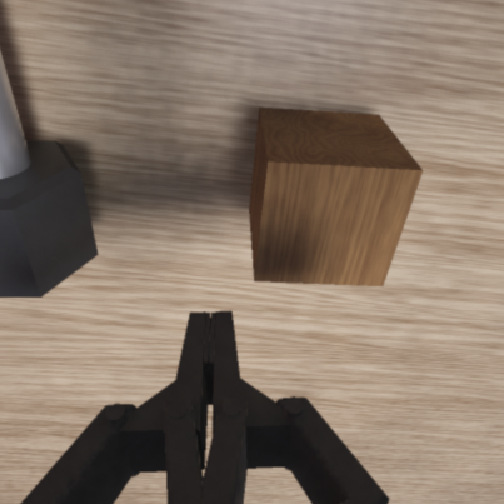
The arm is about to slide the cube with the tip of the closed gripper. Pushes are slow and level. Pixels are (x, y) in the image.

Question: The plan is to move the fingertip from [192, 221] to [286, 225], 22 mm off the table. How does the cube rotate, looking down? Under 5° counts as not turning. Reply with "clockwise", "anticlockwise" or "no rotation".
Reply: anticlockwise
